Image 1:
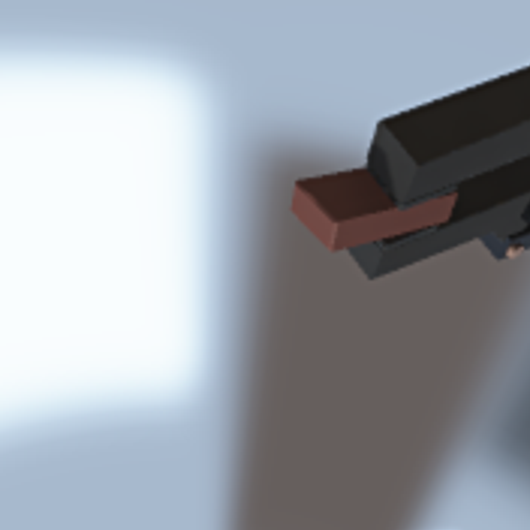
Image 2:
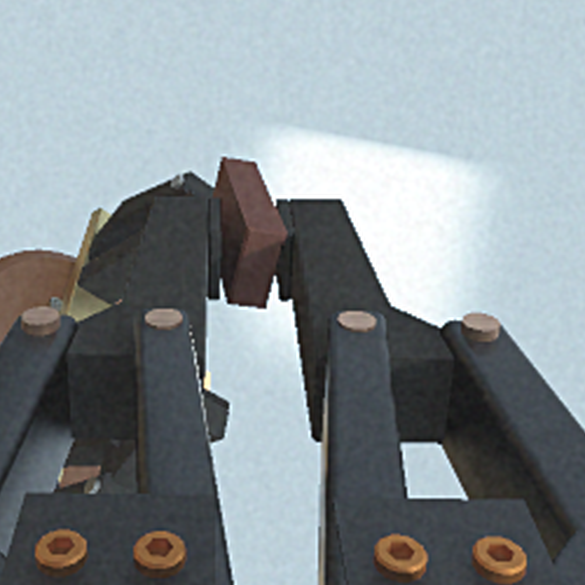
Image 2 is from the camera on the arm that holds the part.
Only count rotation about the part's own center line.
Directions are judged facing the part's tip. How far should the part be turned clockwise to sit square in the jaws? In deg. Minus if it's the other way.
11.8
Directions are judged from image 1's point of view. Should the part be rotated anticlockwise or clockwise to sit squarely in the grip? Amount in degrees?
Clockwise, 11.8 degrees
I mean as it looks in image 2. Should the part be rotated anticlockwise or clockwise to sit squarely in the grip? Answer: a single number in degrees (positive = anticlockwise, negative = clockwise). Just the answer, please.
11.8
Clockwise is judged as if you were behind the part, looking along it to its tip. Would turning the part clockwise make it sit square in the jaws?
No
